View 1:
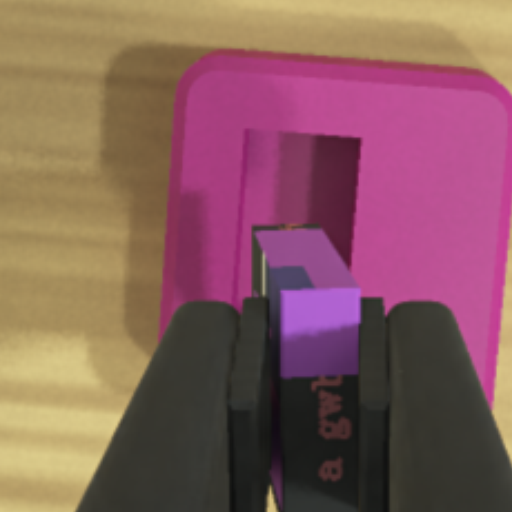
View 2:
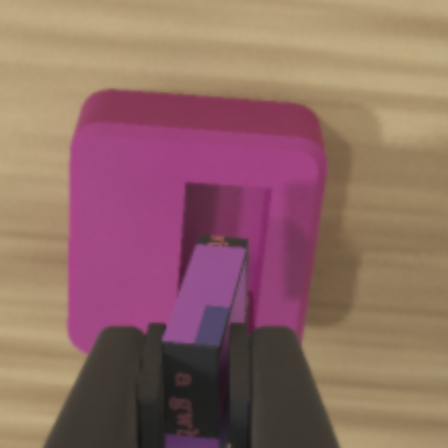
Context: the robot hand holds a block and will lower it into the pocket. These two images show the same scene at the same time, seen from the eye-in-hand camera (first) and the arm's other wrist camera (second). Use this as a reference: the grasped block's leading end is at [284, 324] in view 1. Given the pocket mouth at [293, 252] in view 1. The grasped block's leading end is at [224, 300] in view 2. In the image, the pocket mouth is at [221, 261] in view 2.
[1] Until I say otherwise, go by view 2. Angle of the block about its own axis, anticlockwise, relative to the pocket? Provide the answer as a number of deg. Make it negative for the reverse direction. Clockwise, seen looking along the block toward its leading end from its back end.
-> 4.6
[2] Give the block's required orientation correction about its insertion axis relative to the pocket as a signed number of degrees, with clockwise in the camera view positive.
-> 4.6°
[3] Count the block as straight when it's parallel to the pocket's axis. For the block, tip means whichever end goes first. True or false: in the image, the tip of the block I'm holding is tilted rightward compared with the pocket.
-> True
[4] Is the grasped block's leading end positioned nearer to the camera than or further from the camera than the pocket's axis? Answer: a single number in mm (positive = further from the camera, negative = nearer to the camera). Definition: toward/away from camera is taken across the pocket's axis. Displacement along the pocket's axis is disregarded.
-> -4
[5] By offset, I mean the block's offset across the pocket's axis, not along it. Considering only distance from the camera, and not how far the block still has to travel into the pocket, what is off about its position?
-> It is too close to the camera
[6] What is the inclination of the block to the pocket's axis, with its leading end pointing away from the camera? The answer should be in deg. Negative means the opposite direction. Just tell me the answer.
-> 1.8
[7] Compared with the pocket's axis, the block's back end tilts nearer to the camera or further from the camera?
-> nearer
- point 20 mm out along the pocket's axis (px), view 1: [287, 295]
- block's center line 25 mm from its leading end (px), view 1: [320, 409]
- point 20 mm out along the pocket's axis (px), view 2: [220, 341]
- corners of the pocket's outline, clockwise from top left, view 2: [185, 181], [272, 188], [254, 335], [174, 329]
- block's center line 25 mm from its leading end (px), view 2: [191, 416]
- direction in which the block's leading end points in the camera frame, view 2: [0.16, -0.46, 0.88]
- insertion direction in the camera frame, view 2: [0.01, -0.49, 0.87]
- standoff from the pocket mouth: 16 mm
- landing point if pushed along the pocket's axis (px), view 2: [224, 239]
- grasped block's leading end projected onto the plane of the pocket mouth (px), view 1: [289, 287]
